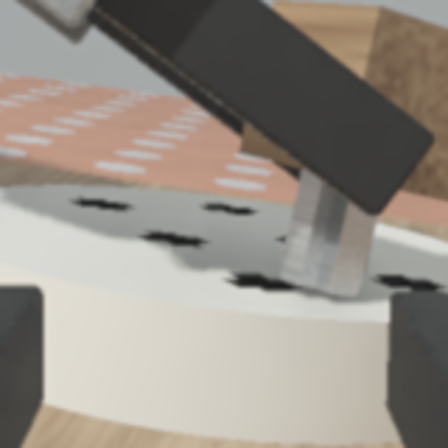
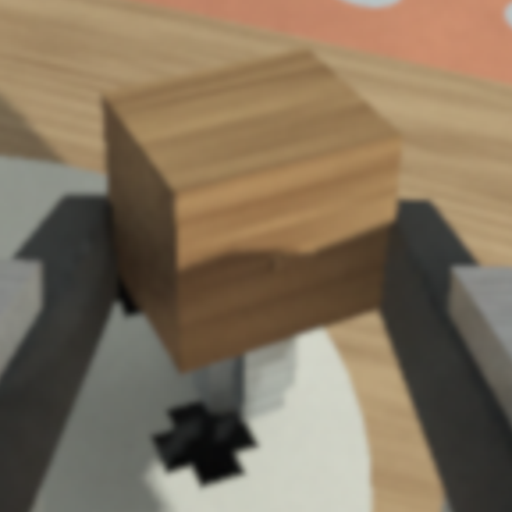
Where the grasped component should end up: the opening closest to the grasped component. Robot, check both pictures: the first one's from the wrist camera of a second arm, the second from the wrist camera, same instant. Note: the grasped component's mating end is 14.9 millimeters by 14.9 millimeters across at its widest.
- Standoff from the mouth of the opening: 1.6 mm
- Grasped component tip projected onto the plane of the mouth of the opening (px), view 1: [317, 294]

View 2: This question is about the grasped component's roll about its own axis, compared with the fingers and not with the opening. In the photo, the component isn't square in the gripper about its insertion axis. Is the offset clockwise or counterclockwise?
Counterclockwise

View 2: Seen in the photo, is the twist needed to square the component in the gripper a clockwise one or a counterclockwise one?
It's a clockwise twist.
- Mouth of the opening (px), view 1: [262, 282]
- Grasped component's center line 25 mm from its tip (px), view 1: [348, 157]

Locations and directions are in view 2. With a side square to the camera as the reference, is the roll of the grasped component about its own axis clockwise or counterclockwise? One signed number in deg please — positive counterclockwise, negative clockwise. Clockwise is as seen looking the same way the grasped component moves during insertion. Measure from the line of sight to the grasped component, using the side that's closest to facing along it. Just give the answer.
26

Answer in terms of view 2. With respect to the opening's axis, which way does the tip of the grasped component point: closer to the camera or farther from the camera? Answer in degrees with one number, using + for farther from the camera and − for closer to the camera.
-6

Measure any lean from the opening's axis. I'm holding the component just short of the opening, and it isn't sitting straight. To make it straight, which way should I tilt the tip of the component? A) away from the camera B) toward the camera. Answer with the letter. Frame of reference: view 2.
A
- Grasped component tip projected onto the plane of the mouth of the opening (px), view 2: [242, 393]

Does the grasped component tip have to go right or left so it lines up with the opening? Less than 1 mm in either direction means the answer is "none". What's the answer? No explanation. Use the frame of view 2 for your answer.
Left
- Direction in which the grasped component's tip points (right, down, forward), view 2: [-0.03, 0.85, 0.53]
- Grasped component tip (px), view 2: [243, 386]
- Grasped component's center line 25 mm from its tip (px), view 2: [246, 263]

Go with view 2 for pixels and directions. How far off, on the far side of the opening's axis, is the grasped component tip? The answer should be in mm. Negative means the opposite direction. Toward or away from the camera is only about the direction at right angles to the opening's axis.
10.3

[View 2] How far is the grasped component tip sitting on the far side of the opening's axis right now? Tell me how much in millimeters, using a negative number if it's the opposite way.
10.3
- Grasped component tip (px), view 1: [318, 286]

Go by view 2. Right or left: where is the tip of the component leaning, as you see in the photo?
right

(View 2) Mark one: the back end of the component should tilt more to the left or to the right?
right
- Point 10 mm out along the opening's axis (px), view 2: [210, 399]
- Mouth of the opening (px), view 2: [205, 441]

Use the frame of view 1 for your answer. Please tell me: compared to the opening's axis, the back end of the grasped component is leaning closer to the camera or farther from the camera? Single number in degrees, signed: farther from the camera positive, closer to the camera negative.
6
